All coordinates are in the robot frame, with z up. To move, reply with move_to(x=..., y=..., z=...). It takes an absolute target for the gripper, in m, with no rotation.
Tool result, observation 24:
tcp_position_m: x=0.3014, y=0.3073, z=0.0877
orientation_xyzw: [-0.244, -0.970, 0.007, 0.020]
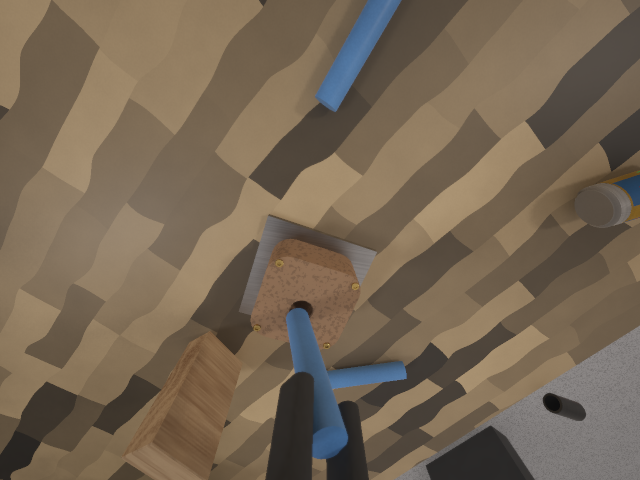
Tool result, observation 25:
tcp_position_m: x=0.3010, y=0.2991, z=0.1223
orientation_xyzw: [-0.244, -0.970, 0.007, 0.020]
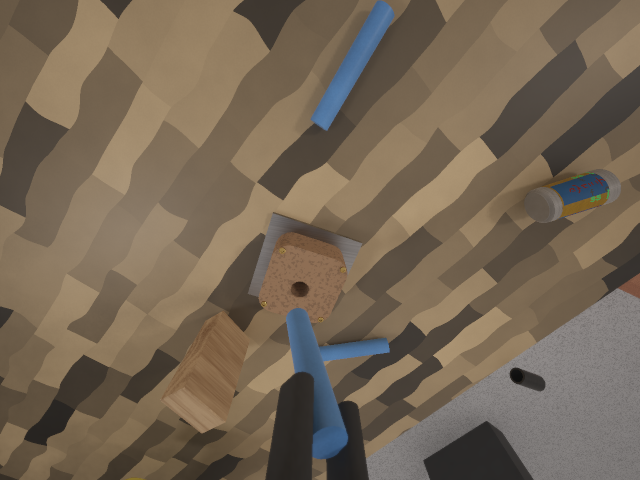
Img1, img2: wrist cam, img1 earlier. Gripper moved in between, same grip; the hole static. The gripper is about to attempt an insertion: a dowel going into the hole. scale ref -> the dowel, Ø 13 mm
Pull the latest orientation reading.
[-0.244, -0.970, 0.007, 0.020]

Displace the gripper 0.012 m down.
move_to(x=0.3010, y=0.2991, z=0.1103)

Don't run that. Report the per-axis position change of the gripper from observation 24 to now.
x=-0.0004, y=-0.0082, z=0.0346
